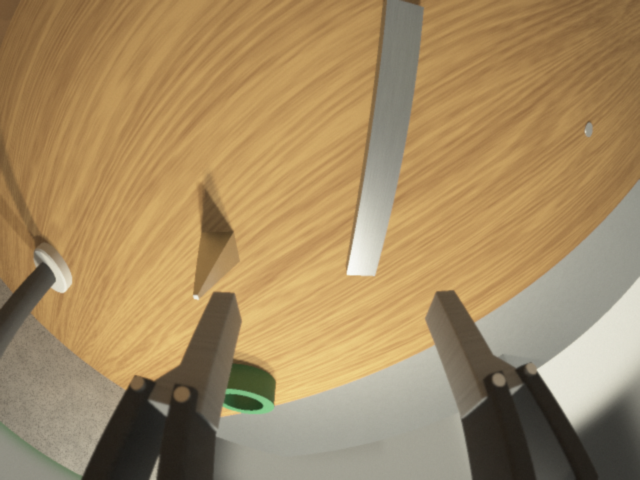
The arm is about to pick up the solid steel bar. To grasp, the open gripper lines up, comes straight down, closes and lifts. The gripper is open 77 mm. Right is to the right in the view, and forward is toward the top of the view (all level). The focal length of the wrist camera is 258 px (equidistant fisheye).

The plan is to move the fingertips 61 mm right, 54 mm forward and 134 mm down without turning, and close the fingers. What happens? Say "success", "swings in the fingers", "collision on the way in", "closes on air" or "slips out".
slips out

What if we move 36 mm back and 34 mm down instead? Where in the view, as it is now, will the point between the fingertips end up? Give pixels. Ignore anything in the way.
[330, 309]

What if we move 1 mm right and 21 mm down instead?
[336, 276]

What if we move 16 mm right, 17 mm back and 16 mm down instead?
[367, 307]

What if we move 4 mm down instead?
[337, 303]
